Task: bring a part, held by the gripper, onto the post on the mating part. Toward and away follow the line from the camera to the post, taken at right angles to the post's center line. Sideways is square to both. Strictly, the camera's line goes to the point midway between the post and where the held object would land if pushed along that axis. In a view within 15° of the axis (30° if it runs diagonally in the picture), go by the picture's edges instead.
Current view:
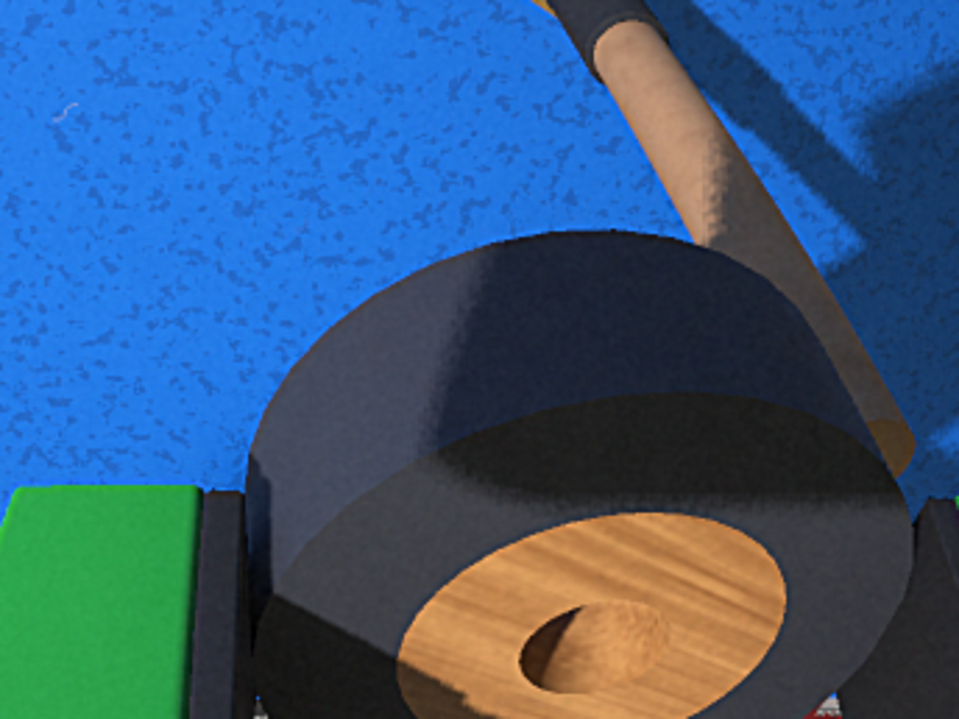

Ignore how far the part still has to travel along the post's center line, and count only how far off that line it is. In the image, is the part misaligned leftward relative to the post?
Yes

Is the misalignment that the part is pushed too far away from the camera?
No
